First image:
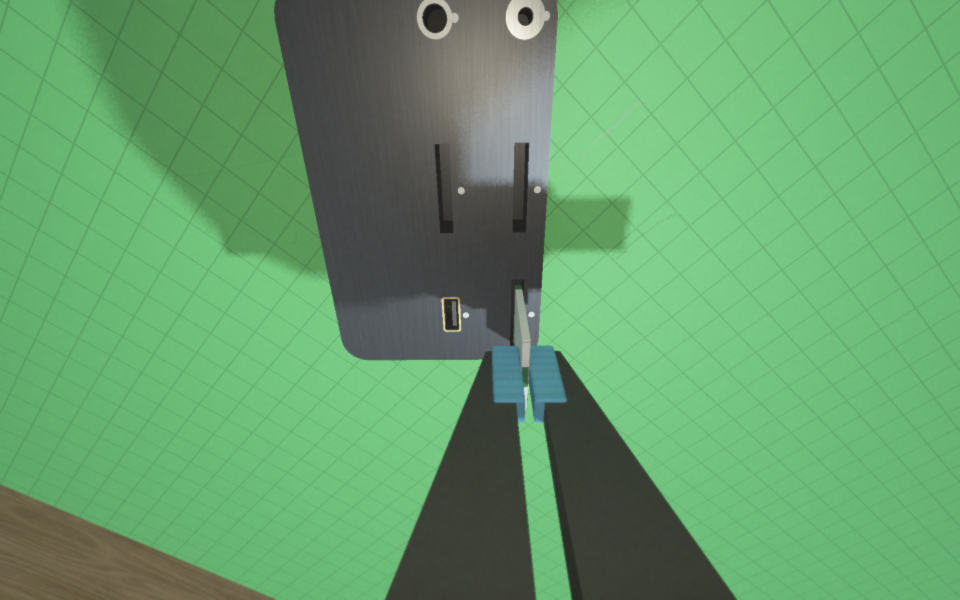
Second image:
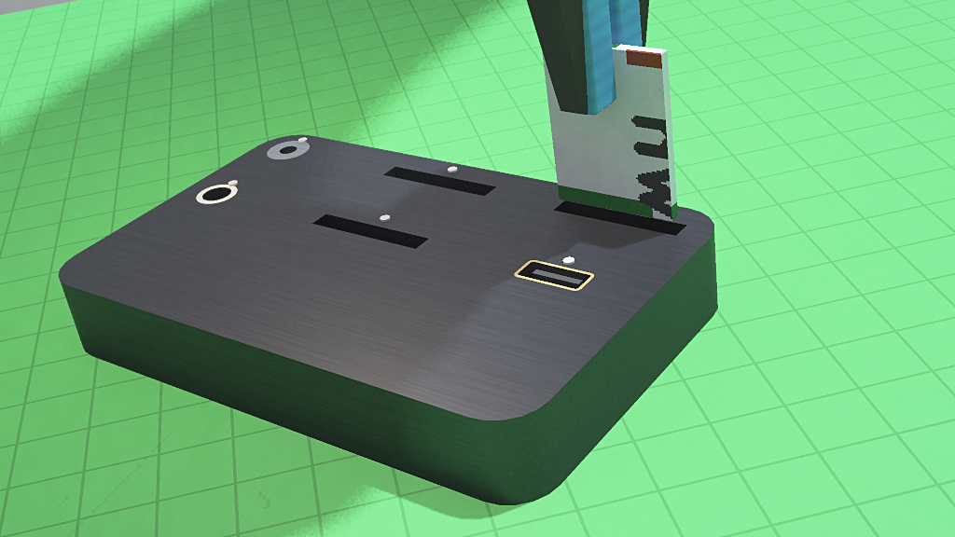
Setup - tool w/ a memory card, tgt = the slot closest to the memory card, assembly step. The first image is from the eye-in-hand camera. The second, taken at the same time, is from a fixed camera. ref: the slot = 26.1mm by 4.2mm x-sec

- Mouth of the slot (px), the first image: (516, 314)
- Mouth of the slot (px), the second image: (618, 217)
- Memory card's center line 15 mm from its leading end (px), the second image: (610, 134)
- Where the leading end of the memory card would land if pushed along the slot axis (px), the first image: (516, 314)
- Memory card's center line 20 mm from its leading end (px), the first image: (521, 351)
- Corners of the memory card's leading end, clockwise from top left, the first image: (514, 285), (521, 284), (519, 346), (513, 346)
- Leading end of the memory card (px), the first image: (517, 317)
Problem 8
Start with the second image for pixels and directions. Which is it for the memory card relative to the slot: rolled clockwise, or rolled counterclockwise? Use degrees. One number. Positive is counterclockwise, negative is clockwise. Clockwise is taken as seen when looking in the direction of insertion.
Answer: 0
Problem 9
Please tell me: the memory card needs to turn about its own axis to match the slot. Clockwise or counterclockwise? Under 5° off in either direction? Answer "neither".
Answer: neither
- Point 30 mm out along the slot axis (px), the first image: (524, 369)
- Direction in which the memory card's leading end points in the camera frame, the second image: [0.13, 0.86, 0.50]
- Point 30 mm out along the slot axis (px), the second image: (604, 65)
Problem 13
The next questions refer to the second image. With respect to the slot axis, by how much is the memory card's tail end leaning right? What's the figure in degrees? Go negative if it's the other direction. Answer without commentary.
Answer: 0
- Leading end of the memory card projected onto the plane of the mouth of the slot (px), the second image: (618, 217)
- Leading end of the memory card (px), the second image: (617, 208)
